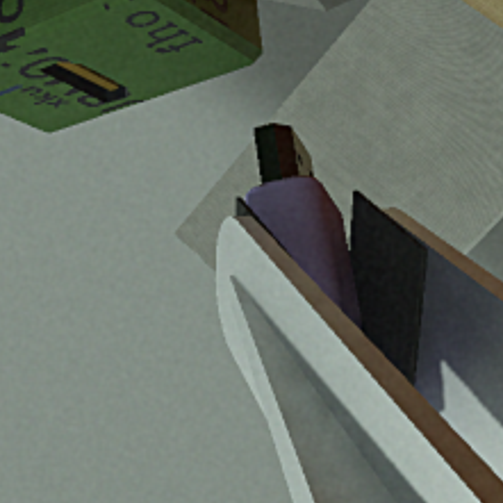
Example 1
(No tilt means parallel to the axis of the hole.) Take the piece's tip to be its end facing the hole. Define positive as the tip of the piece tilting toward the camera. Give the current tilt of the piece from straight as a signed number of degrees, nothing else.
-7
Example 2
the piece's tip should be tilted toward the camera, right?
yes
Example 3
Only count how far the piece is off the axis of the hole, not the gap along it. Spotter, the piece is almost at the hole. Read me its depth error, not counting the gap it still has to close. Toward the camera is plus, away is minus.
-25.2 mm
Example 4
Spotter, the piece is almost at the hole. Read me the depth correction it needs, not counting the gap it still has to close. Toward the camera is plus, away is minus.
+25.2 mm
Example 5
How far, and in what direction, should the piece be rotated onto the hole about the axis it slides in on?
12 degrees counterclockwise
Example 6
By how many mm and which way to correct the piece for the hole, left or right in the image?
23.6 mm left
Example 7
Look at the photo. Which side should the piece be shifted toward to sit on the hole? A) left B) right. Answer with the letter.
A
